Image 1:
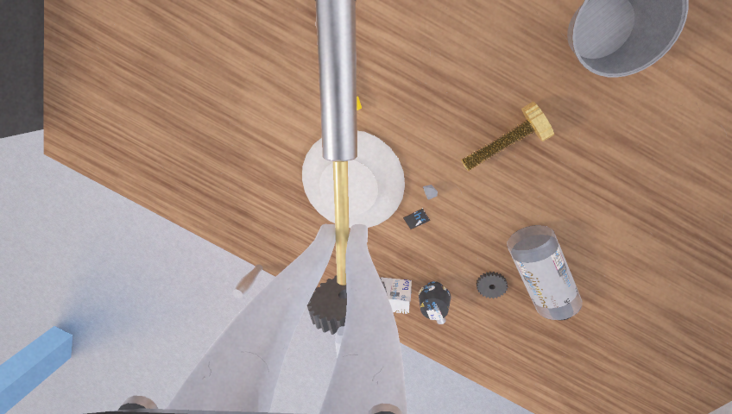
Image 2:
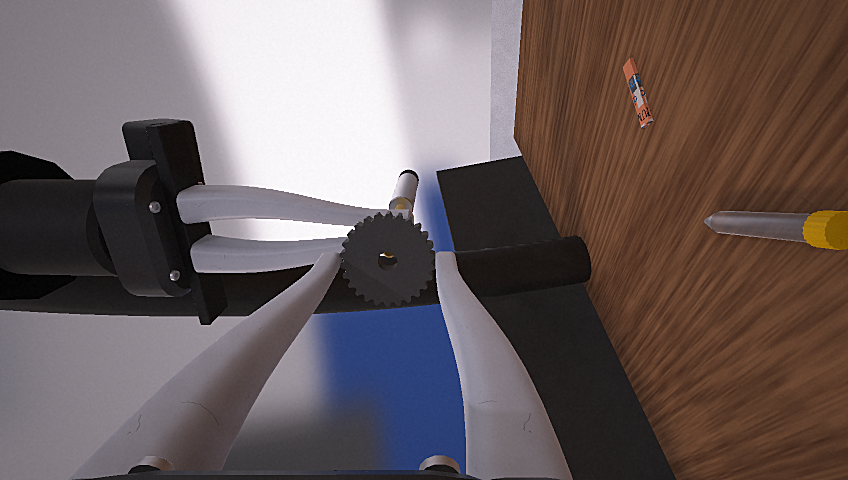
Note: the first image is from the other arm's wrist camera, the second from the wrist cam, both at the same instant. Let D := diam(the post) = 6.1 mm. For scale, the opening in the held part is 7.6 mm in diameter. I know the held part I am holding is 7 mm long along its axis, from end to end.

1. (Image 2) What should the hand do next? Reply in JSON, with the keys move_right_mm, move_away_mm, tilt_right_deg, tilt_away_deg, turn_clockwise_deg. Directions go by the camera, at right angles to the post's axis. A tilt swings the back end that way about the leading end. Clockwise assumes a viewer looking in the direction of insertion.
{"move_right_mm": -0.6, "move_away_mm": 1.2, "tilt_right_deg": 1, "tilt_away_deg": 11, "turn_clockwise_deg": 0}
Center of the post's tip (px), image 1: [343, 283]
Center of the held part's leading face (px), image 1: [346, 293]
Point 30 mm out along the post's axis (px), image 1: [345, 335]
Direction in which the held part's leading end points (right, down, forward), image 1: [-0.19, -0.92, -0.35]
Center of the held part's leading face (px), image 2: [389, 256]
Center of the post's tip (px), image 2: [388, 252]
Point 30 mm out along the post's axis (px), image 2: [379, 287]
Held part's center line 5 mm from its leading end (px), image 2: [388, 259]
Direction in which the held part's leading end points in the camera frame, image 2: [0.01, -0.22, 0.98]
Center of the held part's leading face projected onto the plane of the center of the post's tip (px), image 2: [391, 250]
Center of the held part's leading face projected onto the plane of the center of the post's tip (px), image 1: [345, 282]
